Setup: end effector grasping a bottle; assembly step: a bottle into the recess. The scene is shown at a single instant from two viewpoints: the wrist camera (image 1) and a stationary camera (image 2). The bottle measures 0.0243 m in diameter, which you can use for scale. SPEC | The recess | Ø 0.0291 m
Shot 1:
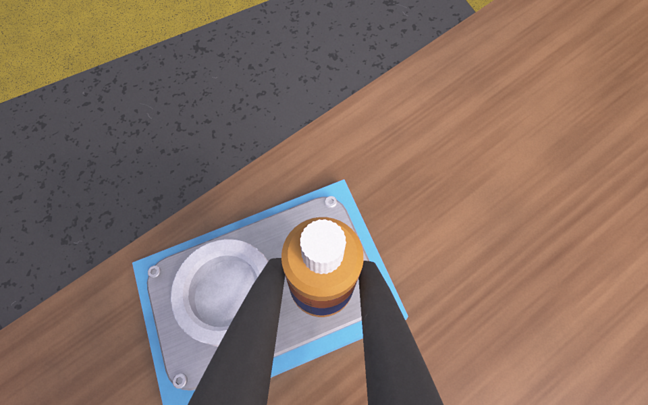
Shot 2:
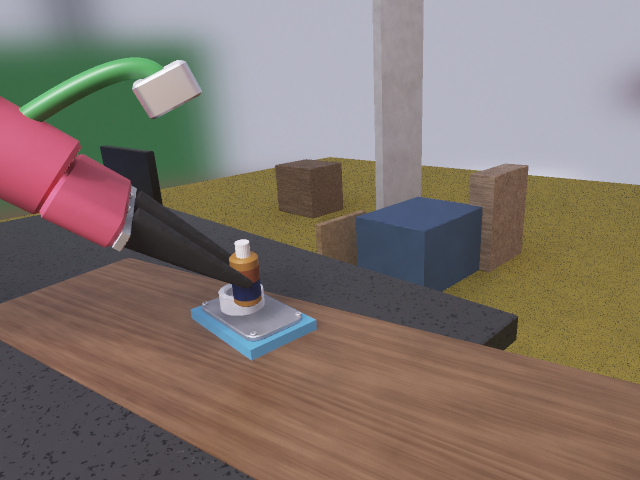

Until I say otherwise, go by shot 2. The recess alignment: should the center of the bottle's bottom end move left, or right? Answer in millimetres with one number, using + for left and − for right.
5.3
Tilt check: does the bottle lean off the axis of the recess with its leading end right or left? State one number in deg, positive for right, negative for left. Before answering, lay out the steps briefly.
Leading end at [248, 301]
50 mm back along its center line: [242, 249]
If it were straight, that would be at [241, 247]
The difference has a component of 0.4 px right
At about 1.2 px/mm, that's 0.4 / 1.2 = 0.3 mm
Its rear end leans asin(0.3 / 50) = 0° that way
So: 0
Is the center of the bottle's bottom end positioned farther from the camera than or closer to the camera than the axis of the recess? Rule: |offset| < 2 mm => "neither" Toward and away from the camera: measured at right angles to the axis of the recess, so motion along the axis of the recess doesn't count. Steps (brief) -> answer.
Shot 2: leading end at [248, 301], recess at [240, 289]
Shot 1: leading end at [321, 285], recess at [222, 289]
Let g be the gap along the axis, d the offset away from shot 2's camera, and s the offset to the right in shot 2
s ≈ 5.3 mm
In shot 2 it looks -11.0 mm out along the axis: 0.92 g + 0.39 d = -11.0
In shot 1 it looks -29.7 mm out along the axis: 0.36 g + 0.84 d + 0.41 s = -29.7
Solving: g = 5.0 mm, d = -40.1 mm
So: closer
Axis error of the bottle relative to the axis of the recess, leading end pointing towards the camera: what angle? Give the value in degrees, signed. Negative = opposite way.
-5
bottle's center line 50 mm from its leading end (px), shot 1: [322, 247]
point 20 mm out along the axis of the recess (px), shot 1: [206, 277]
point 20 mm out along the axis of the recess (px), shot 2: [238, 270]
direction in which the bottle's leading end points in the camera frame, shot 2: [0.03, 0.92, 0.40]
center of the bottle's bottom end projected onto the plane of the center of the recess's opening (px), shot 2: [248, 306]
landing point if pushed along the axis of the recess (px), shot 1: [322, 288]
